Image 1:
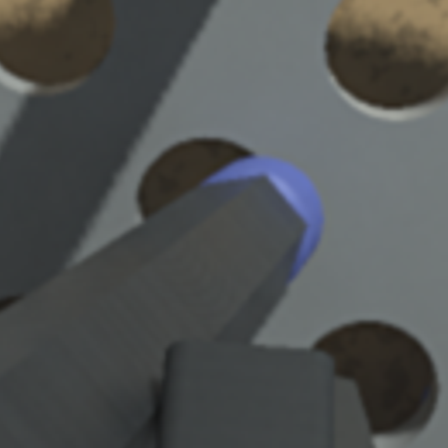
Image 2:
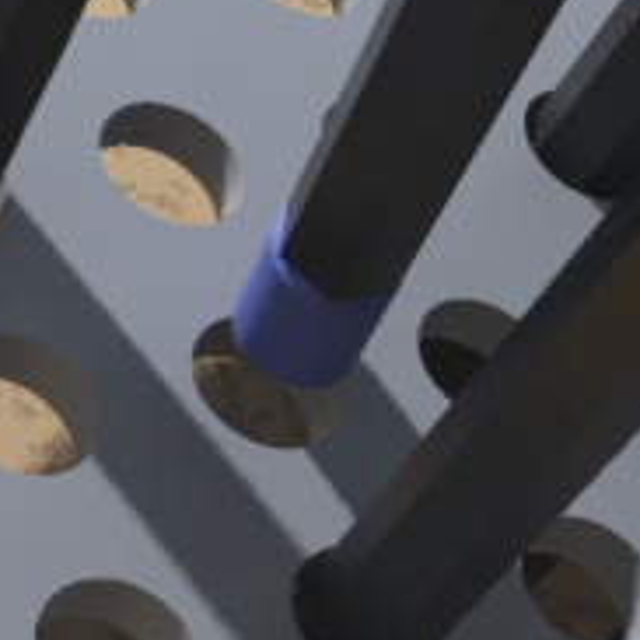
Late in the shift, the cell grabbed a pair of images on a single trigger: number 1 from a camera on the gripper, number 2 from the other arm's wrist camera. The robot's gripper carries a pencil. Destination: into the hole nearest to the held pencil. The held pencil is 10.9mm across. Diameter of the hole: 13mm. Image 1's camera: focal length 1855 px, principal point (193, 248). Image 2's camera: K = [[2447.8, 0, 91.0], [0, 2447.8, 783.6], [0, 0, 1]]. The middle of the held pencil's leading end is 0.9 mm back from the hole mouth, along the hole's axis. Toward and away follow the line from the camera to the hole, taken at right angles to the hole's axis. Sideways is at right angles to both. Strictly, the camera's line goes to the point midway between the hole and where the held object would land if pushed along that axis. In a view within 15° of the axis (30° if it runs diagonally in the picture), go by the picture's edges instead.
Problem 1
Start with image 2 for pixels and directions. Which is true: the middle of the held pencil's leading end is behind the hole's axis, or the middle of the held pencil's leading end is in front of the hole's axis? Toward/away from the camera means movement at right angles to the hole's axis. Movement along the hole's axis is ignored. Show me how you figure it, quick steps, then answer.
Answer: Image 2: leading end at (293, 337), hole at (265, 381)
Image 1: leading end at (262, 217), hole at (207, 209)
Let g be the gap along the axis, d the offset away from image 2's camera, and s the offset to the right in image 2
s ≈ -0.2 mm
In image 2 it looks 4.1 mm out along the axis: 0.7 g + 0.71 d = 4.1
In image 1 it looks 5.0 mm across the axis (right is positive): 1.0 d - 0.06 s = 5.0
Solving: g = 0.8 mm, d = 5.0 mm
Answer: behind
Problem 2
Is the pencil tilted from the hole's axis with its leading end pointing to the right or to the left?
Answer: right
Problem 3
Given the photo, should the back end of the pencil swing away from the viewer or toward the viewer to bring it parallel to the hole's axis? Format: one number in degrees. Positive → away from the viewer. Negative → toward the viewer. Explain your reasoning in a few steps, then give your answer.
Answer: If it were straight, the pencil would be seen about 46° from end-on
It's seen about 37° from end-on
Its back end leans 46 - 37 = 9° toward the viewer, so its leading end points away from the viewer
Answer: 9
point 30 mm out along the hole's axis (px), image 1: (199, 295)
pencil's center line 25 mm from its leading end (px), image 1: (221, 256)
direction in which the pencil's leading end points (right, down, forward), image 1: [0.16, -0.13, 0.98]
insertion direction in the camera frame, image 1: [0.03, -0.23, 0.97]
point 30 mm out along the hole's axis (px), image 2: (440, 132)
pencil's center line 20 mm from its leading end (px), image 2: (372, 189)
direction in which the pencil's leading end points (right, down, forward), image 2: [-0.22, 0.38, 0.90]
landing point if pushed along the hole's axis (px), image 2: (288, 344)
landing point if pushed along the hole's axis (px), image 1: (262, 215)
